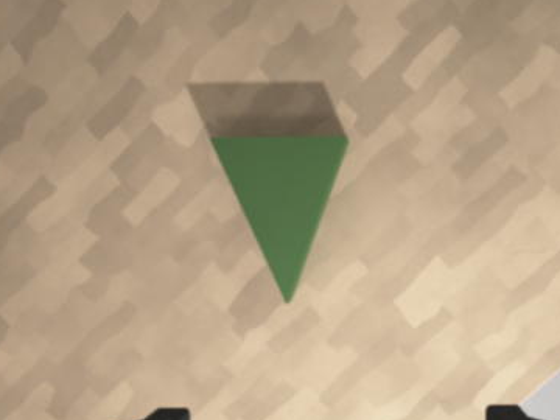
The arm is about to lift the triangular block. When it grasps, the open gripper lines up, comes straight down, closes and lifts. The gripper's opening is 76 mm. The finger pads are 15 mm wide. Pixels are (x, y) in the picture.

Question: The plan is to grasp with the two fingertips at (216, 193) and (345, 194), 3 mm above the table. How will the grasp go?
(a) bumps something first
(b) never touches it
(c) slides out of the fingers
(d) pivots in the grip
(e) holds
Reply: e
